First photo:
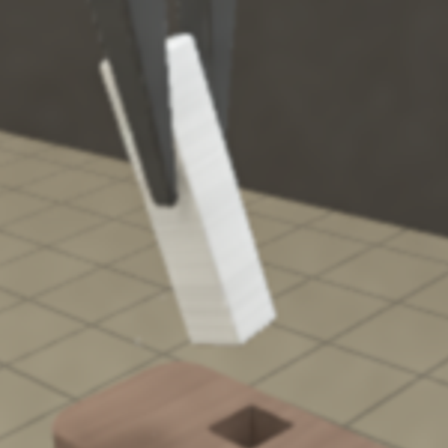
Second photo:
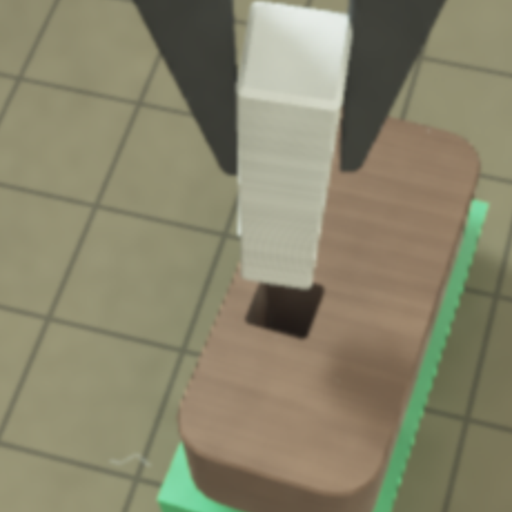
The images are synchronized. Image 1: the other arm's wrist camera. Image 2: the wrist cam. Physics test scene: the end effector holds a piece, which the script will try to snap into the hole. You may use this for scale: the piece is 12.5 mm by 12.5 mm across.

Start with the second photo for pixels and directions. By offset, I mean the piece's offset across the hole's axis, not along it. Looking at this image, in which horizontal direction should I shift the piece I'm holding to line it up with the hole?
To the right.
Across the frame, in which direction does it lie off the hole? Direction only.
left
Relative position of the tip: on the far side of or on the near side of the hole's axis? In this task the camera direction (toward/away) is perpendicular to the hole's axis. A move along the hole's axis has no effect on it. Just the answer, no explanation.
near side
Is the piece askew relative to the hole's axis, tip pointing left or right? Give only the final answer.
left
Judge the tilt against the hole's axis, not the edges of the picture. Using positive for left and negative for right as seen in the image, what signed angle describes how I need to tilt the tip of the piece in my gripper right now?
-2°
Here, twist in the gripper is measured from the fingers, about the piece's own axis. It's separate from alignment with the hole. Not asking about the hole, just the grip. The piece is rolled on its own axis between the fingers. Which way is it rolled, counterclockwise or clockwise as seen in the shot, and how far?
Clockwise, 10°
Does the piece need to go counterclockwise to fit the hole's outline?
No
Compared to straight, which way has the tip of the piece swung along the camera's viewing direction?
Away from the camera
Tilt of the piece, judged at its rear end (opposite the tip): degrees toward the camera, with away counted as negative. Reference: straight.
12°
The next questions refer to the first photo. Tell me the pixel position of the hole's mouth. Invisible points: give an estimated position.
[250, 426]
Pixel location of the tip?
[234, 332]
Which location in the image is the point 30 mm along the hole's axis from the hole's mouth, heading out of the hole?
[239, 288]
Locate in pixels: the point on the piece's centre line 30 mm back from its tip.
[188, 188]
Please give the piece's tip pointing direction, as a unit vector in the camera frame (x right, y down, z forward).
[0.30, 0.91, 0.30]
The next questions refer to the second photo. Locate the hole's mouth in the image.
[285, 304]
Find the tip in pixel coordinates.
[280, 252]
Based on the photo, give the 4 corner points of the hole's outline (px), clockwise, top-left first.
[264, 268], [327, 286], [306, 341], [242, 322]
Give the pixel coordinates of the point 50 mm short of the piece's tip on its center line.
[293, 85]
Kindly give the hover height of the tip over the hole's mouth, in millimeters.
20.1 mm
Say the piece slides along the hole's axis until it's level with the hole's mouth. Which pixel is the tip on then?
[281, 314]
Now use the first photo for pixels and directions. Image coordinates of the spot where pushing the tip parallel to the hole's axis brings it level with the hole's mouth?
[241, 422]
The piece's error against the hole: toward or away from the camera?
Away
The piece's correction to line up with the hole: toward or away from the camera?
Toward
